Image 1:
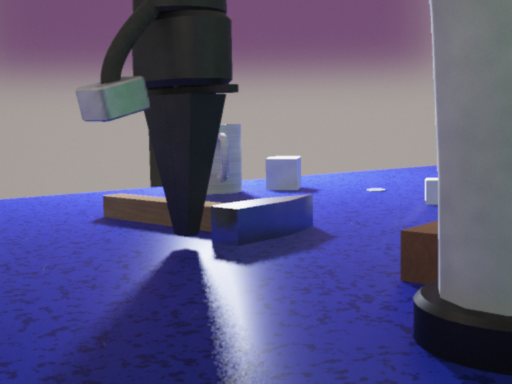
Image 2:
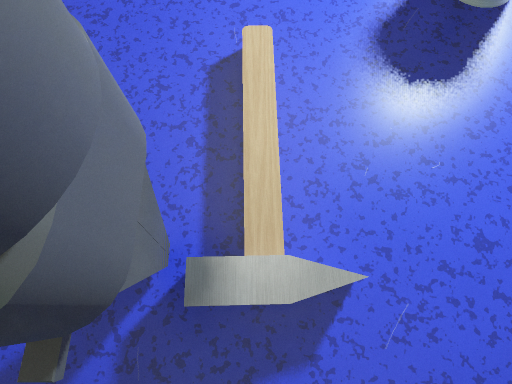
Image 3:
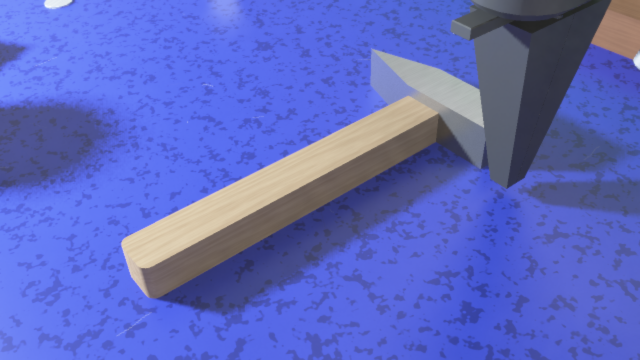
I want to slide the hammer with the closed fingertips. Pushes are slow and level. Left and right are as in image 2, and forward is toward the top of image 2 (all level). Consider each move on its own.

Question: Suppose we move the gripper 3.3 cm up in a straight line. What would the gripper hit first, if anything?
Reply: Nothing

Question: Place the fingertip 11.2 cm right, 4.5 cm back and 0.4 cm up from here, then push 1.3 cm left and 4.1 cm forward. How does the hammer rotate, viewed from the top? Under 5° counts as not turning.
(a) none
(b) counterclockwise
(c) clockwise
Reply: b

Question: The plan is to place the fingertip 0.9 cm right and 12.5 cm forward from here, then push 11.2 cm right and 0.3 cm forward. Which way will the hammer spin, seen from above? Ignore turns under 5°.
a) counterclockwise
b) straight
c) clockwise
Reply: c

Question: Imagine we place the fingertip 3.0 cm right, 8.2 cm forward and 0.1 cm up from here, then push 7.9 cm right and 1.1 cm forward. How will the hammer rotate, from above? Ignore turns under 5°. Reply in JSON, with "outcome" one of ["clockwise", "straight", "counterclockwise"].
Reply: {"outcome": "clockwise"}

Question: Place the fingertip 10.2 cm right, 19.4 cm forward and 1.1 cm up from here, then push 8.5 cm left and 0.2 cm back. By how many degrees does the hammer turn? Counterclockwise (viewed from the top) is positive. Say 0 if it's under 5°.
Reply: 20

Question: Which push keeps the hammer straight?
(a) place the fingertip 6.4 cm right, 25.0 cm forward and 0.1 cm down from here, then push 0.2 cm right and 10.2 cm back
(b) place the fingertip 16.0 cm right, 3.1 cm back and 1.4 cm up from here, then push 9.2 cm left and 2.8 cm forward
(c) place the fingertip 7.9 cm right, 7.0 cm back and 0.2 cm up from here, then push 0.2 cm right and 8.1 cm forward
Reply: (a)

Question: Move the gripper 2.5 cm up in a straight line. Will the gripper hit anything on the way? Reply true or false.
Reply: false

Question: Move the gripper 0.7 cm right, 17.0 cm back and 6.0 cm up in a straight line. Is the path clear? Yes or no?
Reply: Yes

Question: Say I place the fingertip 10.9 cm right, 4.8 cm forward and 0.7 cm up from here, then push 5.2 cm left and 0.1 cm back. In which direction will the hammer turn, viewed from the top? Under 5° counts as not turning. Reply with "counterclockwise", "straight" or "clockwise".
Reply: counterclockwise
